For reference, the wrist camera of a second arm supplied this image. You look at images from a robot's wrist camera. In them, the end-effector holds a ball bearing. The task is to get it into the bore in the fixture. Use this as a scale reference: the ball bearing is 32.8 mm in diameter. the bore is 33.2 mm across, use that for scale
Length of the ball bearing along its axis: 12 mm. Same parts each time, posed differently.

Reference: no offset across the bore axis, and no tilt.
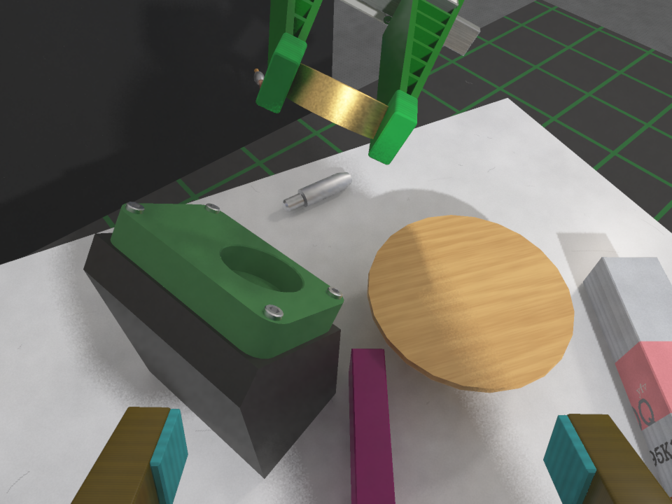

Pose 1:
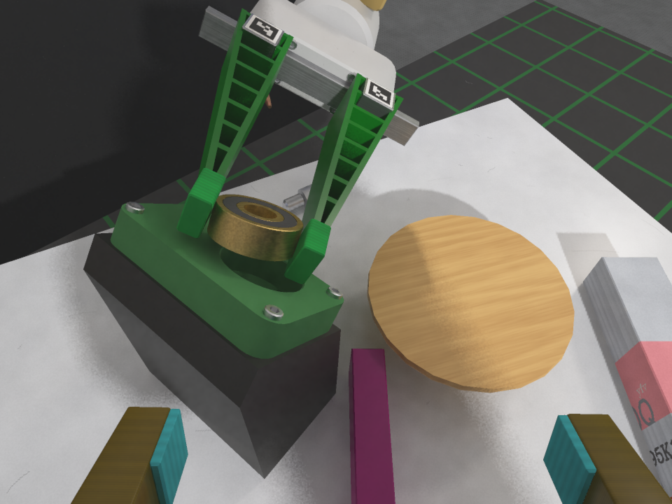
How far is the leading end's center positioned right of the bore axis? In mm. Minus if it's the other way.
-7.9
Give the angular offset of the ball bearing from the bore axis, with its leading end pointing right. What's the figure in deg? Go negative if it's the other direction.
+6
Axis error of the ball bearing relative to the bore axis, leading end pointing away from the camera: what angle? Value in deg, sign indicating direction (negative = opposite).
0
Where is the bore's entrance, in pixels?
[263, 267]
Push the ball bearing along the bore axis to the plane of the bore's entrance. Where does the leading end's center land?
[243, 259]

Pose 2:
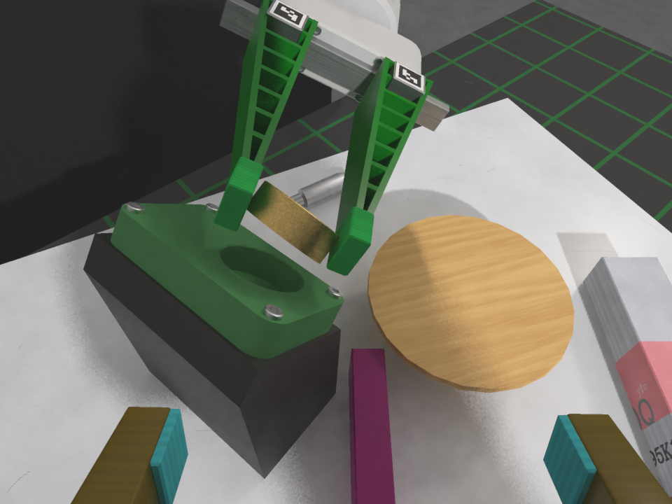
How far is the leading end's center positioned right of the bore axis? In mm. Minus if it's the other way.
+1.8
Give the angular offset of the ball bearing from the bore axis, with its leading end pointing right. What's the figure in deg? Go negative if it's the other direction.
-13
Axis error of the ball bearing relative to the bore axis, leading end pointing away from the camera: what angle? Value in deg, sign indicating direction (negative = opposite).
-16
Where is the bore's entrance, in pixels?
[263, 267]
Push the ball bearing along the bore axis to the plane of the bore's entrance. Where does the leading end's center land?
[263, 277]

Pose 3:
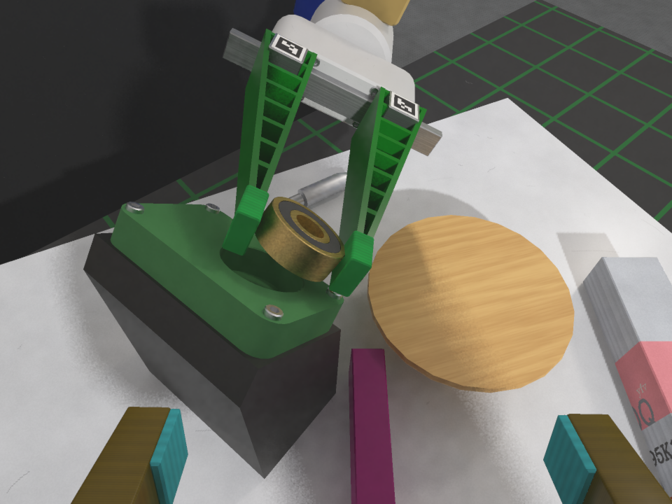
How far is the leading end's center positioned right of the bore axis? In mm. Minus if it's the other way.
+6.9
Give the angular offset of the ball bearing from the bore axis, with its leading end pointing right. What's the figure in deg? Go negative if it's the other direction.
-13
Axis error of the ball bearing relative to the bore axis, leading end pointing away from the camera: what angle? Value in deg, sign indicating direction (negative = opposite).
+4
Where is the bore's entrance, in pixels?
[263, 267]
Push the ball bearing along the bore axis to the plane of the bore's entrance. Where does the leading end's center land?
[279, 276]

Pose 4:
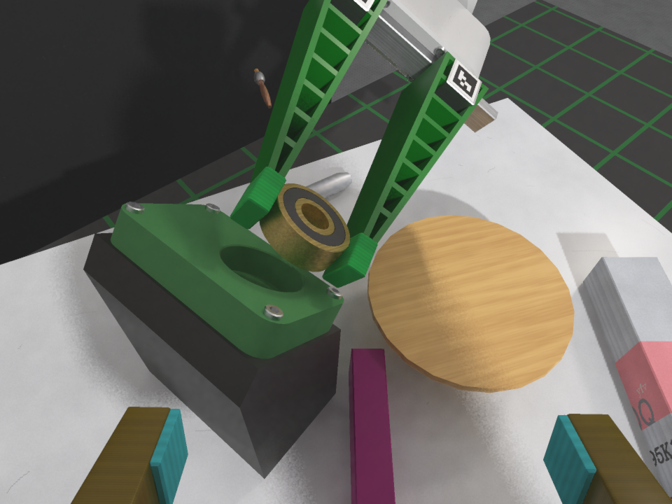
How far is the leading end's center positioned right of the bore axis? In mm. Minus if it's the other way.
+6.8
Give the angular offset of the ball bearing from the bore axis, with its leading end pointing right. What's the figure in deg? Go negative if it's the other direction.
-14
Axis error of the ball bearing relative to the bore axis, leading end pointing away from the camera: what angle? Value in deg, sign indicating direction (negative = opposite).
+16
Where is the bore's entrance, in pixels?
[263, 267]
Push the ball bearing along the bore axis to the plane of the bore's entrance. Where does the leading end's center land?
[280, 272]

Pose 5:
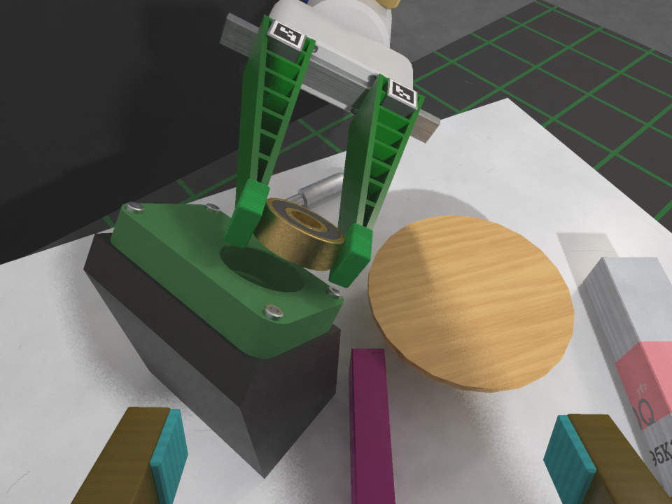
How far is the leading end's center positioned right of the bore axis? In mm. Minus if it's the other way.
+6.8
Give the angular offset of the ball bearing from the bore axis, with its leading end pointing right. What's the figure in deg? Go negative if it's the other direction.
-2
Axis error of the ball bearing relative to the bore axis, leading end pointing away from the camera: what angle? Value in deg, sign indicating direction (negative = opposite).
0
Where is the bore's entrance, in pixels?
[263, 267]
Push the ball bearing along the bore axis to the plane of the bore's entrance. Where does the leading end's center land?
[280, 273]

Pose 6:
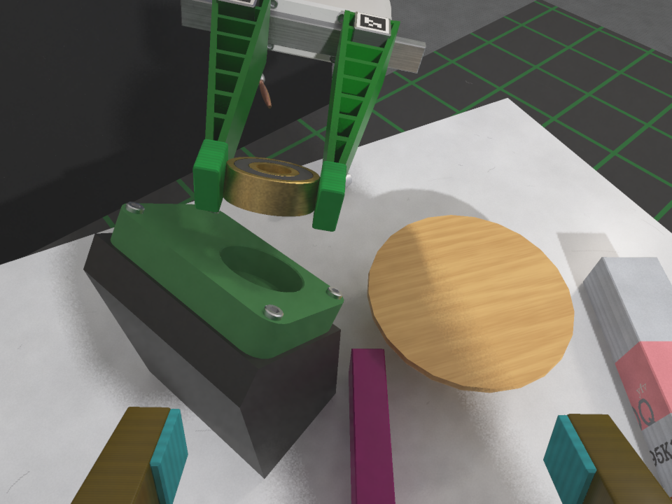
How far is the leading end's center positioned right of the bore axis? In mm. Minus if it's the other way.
-7.6
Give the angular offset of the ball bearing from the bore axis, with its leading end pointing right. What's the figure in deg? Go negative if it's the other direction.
+14
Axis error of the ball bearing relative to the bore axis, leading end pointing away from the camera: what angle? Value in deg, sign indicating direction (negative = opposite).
+3
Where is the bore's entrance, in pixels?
[263, 267]
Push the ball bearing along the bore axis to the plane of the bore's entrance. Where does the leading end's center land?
[243, 260]

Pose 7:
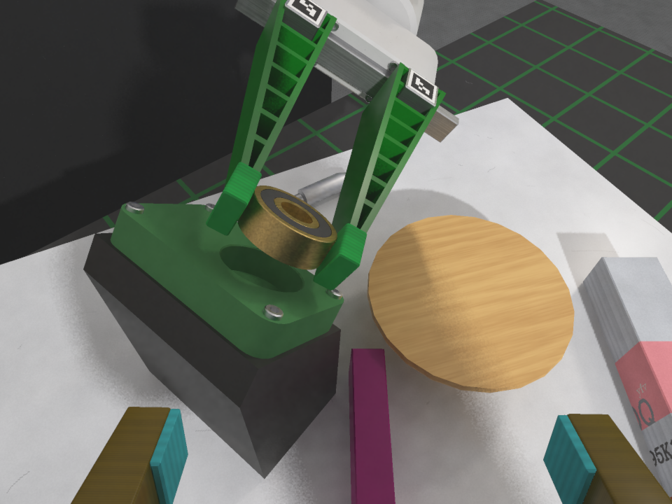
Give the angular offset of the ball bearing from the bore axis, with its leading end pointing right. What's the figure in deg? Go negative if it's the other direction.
-7
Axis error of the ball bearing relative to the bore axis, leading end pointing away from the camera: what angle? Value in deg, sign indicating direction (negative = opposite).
+3
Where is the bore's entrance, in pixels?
[263, 267]
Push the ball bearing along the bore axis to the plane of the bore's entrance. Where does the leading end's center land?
[262, 278]
